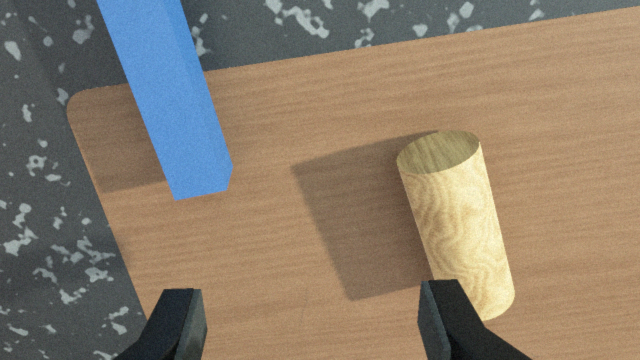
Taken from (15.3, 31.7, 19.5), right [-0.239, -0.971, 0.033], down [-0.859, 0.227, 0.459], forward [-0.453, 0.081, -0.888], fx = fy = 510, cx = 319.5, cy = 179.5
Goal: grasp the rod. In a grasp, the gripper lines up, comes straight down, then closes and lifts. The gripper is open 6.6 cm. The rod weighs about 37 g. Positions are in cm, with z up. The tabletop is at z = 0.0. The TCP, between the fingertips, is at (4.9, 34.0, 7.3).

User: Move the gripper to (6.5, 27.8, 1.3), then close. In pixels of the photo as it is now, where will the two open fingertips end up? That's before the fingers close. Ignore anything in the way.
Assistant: (371, 140) and (539, 135)

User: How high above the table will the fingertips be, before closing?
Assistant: 1.3 cm

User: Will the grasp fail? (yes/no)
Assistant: yes
